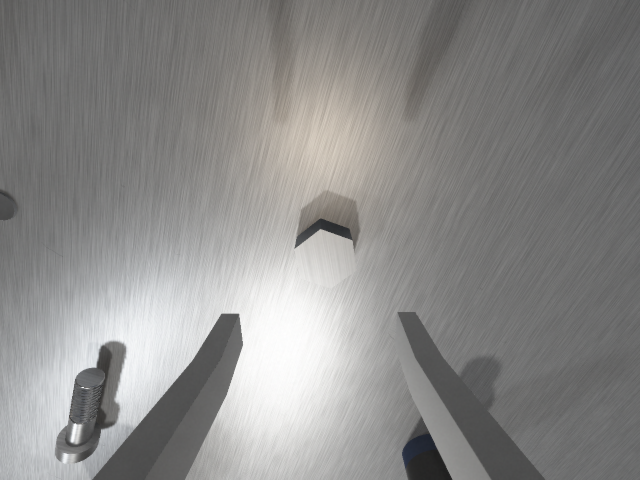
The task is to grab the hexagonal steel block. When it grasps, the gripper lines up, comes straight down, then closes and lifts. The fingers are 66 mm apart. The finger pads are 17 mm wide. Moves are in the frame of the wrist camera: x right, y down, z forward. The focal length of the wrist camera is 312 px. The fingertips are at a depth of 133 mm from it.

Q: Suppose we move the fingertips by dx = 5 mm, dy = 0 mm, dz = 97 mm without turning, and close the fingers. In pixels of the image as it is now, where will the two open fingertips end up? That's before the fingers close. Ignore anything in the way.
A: (281, 292) and (370, 291)

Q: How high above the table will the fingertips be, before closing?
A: 4 mm

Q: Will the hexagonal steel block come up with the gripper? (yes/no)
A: no

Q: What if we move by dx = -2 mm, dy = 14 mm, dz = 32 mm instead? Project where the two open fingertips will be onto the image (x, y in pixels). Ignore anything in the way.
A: (251, 339) and (376, 337)
